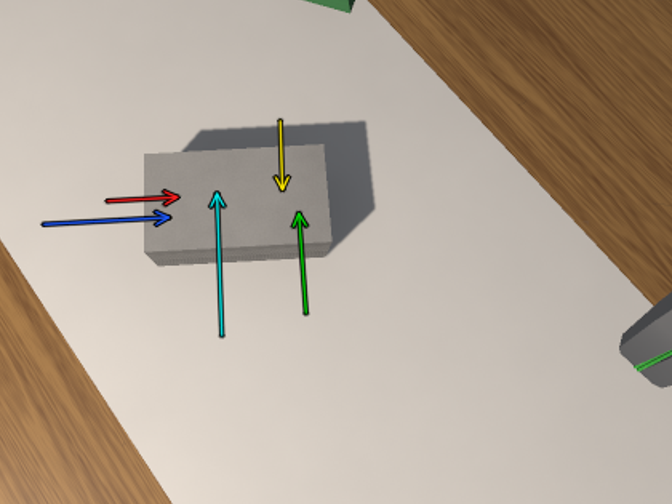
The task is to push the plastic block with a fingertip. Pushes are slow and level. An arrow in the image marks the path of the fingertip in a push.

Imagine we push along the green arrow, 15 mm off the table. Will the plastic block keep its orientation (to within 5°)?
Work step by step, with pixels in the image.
The push goes from (306, 313) to (298, 213).
In the image, it goes mostly up.
The center of mass is at (237, 207).
The push's line passes right of the center of mass.
Pushing up, right of the center of mass, turns it counterclockwise.
Answer: No
